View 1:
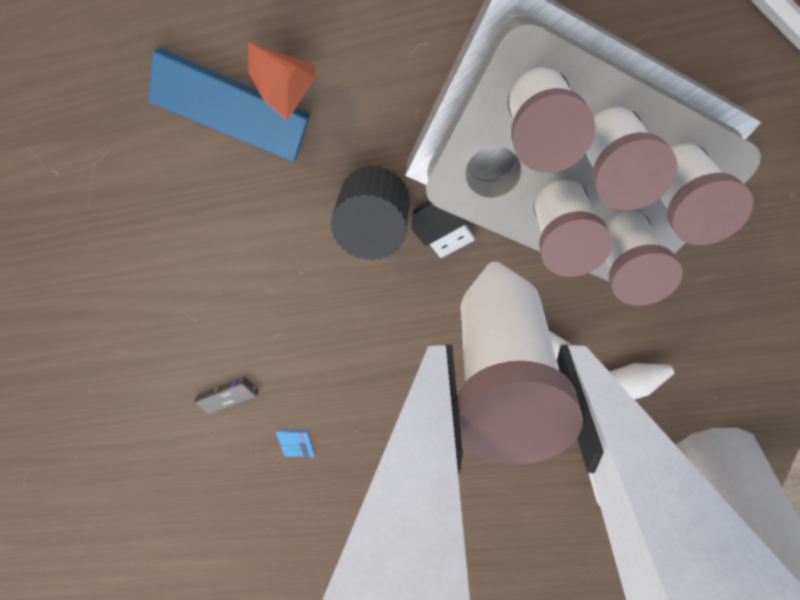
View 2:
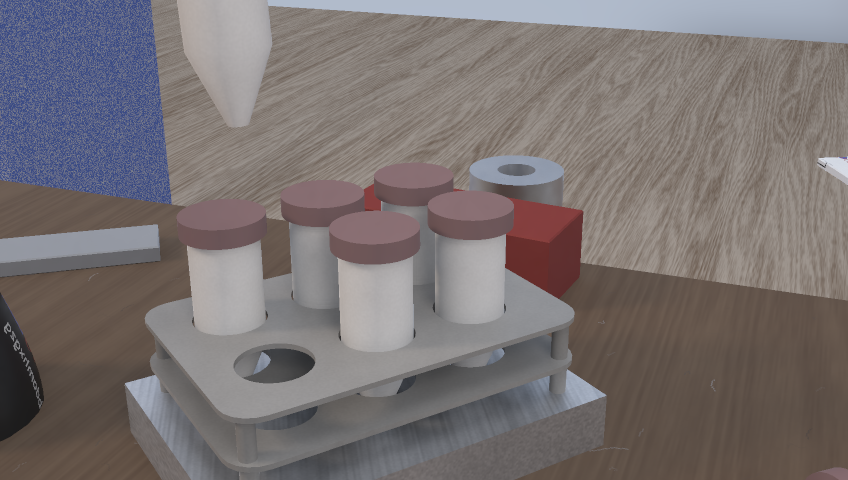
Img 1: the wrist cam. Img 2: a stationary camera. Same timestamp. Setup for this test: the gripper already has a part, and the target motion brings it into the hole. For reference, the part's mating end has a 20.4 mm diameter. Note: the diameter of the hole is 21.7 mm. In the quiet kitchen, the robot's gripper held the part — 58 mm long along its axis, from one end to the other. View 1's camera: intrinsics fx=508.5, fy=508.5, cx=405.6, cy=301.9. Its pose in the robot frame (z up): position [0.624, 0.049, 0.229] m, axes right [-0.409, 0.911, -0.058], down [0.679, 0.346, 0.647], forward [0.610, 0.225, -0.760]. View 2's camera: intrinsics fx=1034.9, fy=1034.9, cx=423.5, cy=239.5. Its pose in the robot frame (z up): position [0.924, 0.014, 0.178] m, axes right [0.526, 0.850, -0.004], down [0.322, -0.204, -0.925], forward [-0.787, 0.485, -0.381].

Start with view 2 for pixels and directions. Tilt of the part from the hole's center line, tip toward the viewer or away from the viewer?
toward
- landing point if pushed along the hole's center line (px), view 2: [256, 367]
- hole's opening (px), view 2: [274, 362]
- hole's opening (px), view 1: [493, 173]
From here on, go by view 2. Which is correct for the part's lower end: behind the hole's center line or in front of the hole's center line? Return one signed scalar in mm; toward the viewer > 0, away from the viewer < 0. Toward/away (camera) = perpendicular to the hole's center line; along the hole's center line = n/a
1.8
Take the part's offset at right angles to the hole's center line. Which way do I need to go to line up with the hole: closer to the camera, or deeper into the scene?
Deeper into the scene.
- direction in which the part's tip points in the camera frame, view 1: [0.06, -0.59, 0.81]
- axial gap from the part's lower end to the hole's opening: 66.2 mm
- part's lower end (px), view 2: [238, 124]
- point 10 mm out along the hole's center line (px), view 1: [495, 185]
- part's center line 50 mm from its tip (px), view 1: [514, 397]
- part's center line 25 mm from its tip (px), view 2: [224, 19]
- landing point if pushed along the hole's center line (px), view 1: [482, 167]
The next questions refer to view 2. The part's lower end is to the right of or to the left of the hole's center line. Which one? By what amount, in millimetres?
left, 4.8 mm
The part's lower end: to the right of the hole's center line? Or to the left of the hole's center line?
left
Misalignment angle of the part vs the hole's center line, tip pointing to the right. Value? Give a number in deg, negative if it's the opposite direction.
3.0
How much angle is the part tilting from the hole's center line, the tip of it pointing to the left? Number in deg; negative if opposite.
-3.0
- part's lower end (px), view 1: [494, 269]
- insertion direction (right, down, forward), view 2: [0.00, 0.92, 0.38]
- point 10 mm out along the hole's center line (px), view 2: [272, 329]
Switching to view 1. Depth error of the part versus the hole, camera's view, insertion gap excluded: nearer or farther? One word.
nearer
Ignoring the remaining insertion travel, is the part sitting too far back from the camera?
No.
